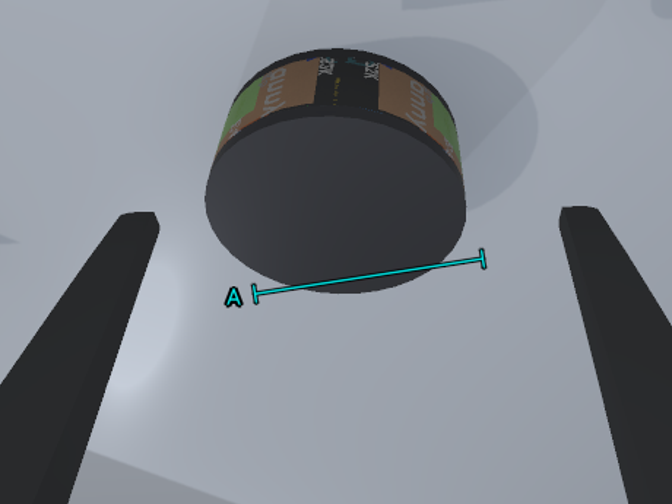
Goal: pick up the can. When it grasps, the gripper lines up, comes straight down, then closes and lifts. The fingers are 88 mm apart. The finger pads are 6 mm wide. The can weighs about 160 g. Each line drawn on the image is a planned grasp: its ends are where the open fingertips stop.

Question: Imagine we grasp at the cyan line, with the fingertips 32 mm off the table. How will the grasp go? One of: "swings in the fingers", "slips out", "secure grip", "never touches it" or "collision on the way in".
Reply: slips out
